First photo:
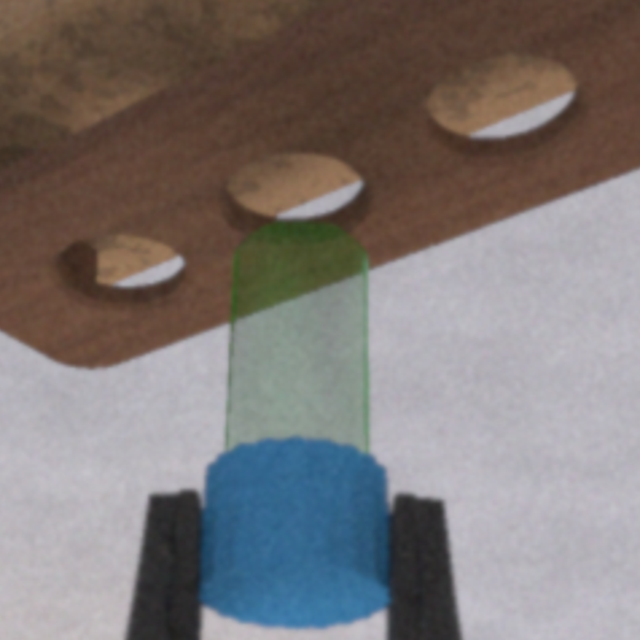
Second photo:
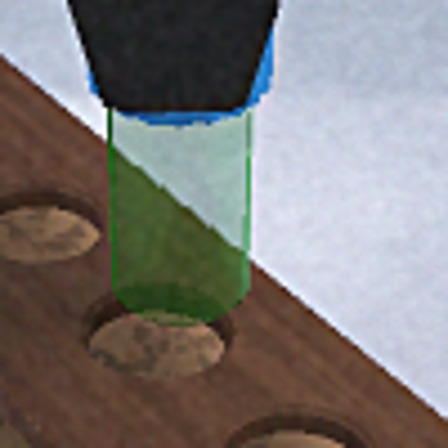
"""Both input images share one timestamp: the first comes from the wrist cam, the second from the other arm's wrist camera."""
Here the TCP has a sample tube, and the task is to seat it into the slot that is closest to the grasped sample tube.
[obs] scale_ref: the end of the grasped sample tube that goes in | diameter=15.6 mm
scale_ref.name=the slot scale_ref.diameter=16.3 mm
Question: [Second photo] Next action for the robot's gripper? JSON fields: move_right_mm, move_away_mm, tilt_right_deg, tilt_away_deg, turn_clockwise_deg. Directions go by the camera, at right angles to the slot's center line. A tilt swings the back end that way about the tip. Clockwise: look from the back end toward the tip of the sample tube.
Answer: {"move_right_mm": -2.6, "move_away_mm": -0.6, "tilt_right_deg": 2, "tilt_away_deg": 2, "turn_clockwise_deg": 0}
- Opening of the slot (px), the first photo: (295, 202)
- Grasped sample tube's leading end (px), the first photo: (300, 256)
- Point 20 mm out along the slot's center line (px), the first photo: (299, 353)
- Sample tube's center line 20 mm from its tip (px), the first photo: (297, 408)
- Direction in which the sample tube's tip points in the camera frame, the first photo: [0.02, -0.89, 0.46]
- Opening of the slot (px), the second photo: (157, 329)
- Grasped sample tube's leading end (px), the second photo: (180, 287)
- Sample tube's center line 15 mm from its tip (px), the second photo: (180, 180)
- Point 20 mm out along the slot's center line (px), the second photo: (161, 184)
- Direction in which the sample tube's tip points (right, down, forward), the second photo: [-0.01, 0.80, 0.60]
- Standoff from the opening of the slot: 5.7 mm
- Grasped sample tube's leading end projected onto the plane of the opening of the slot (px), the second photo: (179, 327)
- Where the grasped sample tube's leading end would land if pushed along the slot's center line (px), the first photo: (299, 215)
